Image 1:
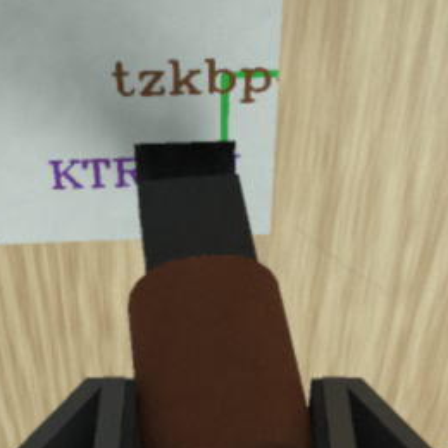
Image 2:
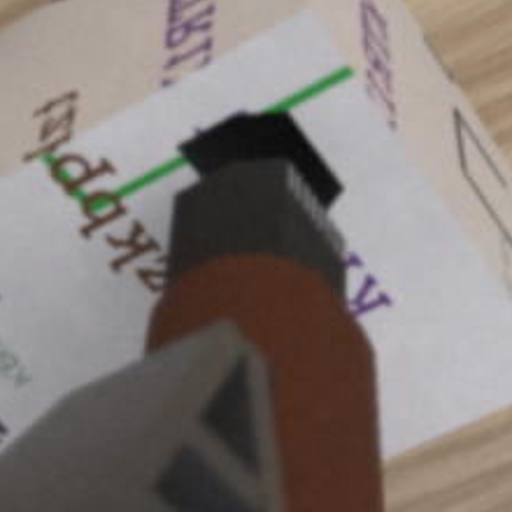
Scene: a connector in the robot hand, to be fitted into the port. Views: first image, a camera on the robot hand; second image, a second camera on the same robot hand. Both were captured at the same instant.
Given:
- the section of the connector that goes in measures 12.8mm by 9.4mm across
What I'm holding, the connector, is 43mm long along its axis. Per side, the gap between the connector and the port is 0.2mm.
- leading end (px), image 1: (188, 205)
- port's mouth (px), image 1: (185, 172)
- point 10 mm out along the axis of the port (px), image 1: (188, 221)
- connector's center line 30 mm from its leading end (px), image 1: (217, 386)
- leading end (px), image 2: (266, 223)
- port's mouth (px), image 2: (267, 175)
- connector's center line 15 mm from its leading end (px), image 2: (263, 334)
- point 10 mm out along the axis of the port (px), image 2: (266, 249)
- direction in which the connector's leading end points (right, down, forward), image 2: [0.02, -0.61, 0.79]
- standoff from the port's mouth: 6.8 mm
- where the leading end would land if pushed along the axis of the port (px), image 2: (267, 175)
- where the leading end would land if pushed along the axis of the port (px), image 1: (186, 172)
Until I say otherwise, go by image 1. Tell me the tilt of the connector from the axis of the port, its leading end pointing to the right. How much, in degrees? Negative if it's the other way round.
-3.7
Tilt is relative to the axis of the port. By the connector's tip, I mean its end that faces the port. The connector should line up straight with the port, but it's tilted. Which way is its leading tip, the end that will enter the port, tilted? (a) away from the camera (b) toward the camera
b
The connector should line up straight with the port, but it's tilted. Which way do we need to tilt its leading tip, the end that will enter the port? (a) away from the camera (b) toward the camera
a
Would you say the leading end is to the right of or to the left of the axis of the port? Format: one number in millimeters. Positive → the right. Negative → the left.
0.1
